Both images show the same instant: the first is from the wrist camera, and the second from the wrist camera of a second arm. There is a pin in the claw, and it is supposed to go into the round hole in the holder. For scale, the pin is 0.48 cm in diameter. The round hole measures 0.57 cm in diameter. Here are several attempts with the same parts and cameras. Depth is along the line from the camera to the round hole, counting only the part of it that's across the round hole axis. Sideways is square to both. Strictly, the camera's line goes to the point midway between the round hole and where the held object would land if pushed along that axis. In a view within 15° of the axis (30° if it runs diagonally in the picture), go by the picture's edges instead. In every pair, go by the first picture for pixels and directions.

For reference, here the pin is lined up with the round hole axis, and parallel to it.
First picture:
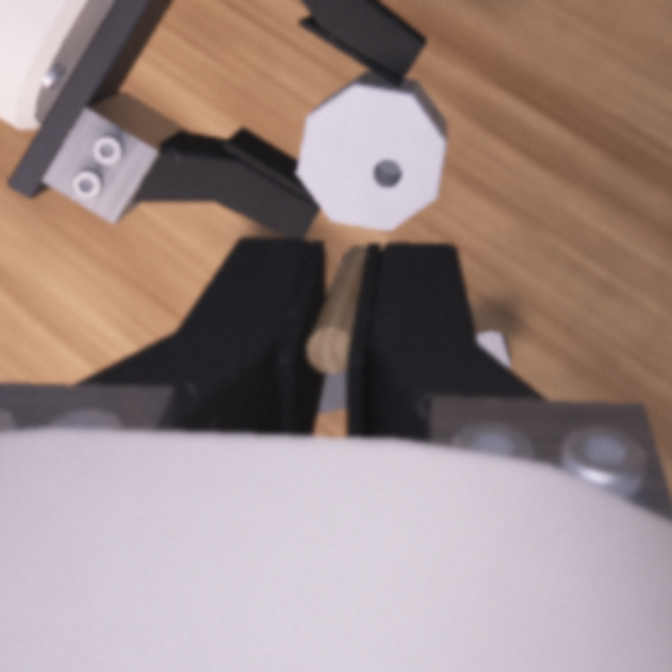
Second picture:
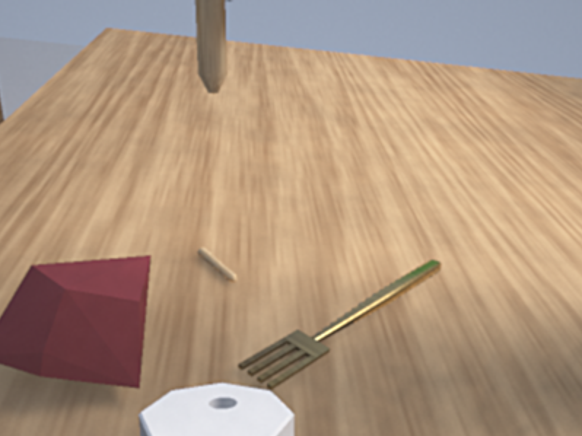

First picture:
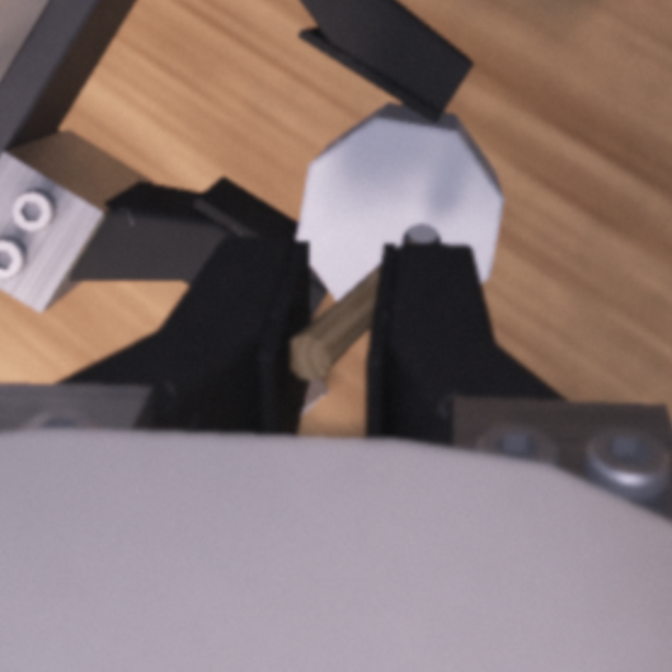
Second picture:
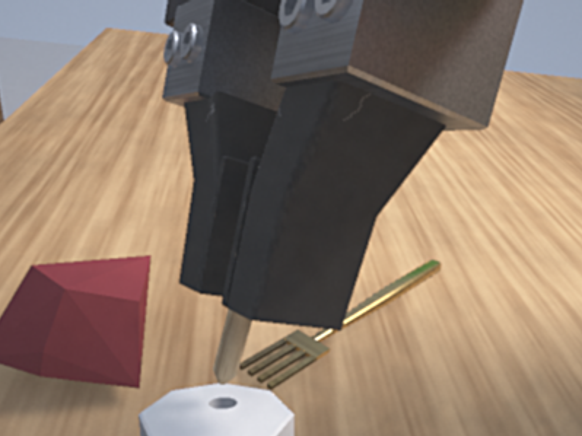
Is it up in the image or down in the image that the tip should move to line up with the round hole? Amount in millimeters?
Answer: Down, 0.1 mm

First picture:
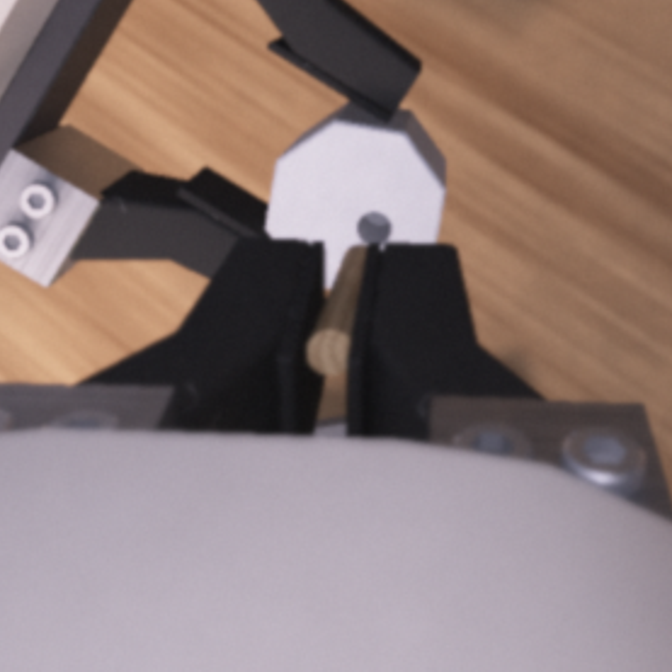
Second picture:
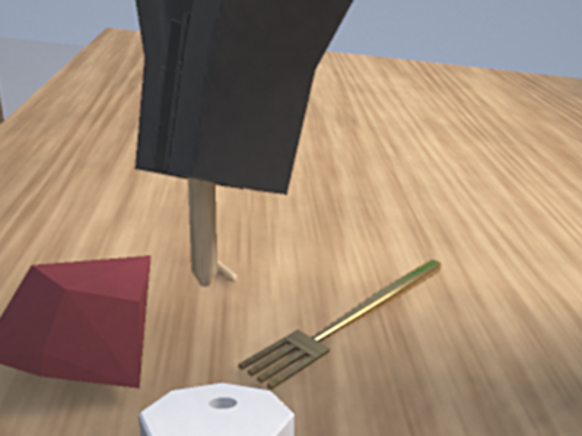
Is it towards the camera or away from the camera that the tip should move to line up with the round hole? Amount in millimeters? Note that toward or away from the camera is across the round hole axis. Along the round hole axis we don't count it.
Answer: Away, 2.7 mm

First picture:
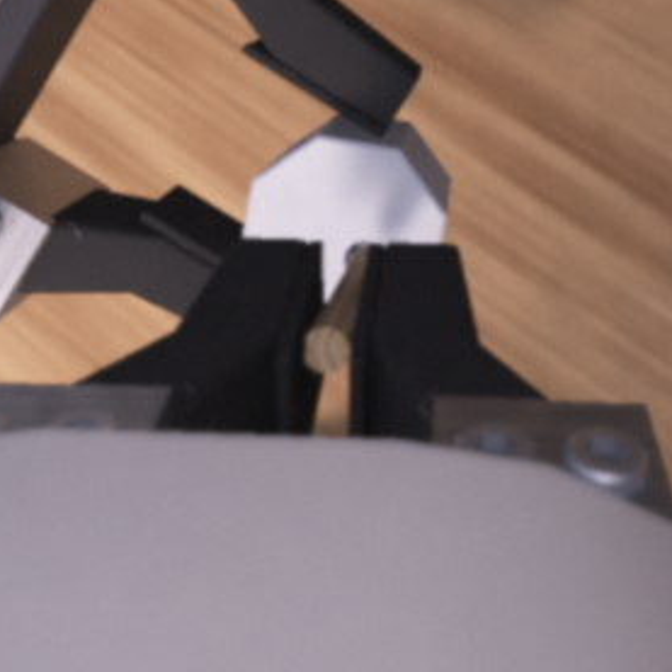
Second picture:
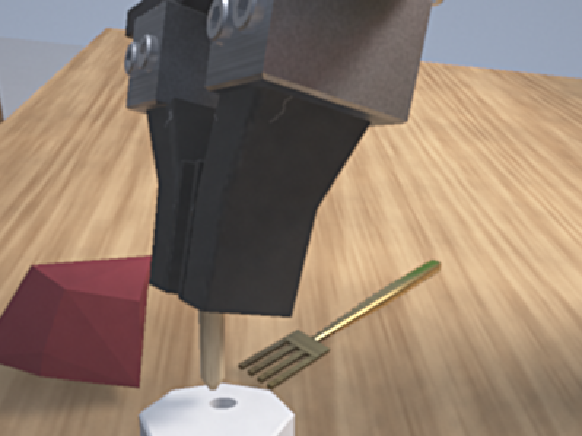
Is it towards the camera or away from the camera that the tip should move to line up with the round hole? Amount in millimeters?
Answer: Away, 1.8 mm

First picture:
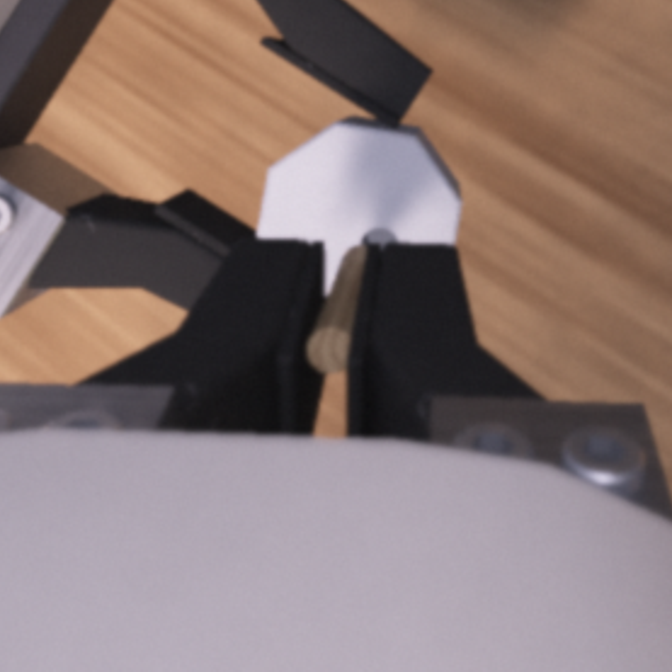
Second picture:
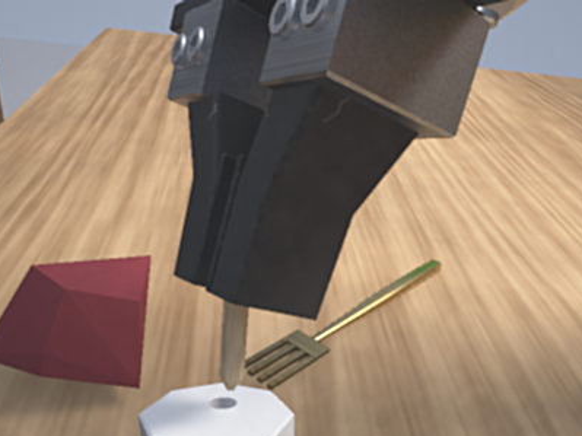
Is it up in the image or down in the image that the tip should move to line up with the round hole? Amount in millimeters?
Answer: Up, 0.5 mm

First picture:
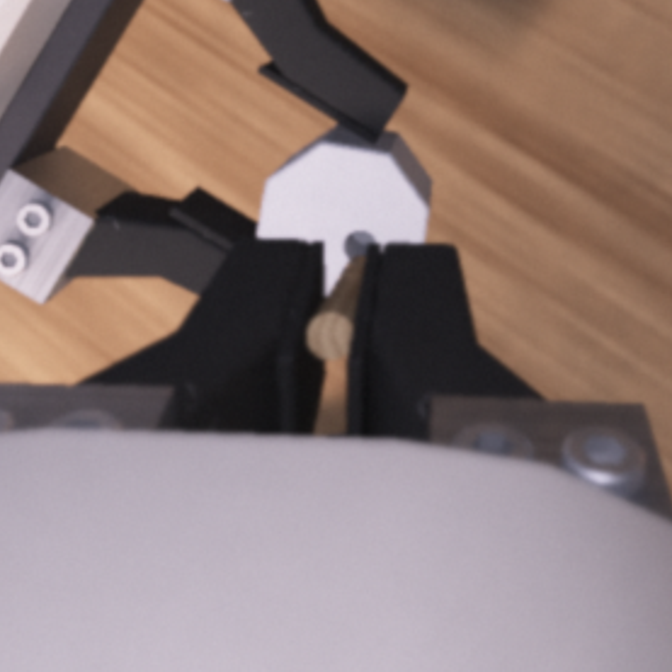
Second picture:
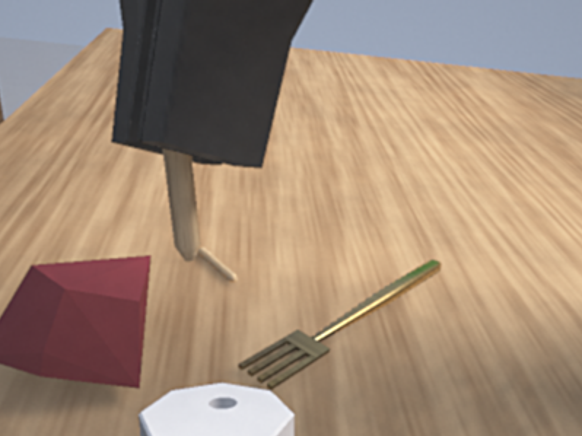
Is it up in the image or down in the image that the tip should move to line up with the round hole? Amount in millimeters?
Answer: Down, 4.3 mm
